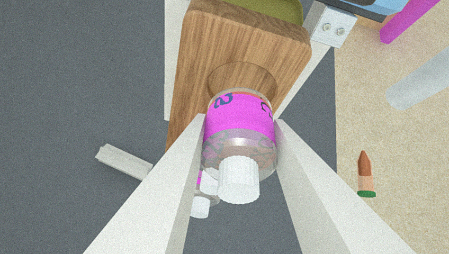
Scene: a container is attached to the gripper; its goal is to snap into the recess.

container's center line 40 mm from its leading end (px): (238, 178)
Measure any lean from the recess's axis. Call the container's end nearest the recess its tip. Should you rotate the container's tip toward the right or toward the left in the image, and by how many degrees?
Toward the right, 3°
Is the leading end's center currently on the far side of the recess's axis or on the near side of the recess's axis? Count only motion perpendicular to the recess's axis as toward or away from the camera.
near side
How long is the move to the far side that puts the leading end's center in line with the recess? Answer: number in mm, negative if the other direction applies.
6.5
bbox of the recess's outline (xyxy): [206, 63, 275, 114]
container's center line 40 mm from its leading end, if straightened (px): (231, 182)
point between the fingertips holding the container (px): (238, 131)
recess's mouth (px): (240, 91)
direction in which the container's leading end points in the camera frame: [0.05, -0.72, 0.69]
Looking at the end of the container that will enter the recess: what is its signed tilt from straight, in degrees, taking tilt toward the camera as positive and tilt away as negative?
-6°
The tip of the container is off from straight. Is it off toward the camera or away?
away
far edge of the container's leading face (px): (237, 129)
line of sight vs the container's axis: 42°
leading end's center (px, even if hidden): (239, 110)
